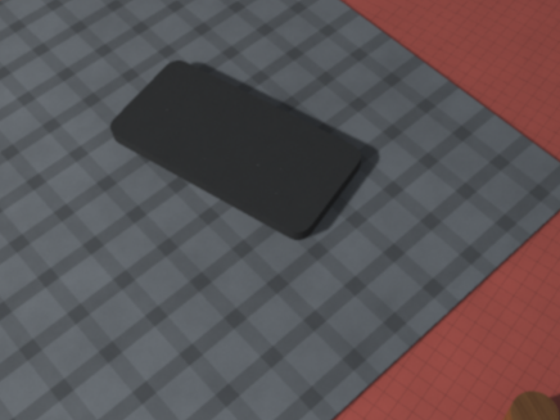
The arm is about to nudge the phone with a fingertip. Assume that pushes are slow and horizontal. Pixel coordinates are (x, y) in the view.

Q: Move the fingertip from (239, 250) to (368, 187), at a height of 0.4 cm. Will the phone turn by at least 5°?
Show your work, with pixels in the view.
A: In the view, it goes mostly right.
The center of mass is at (234, 144).
The push's line passes below the center of mass.
Pushing right, below the center of mass, turns it counterclockwise.
Answer: Yes.
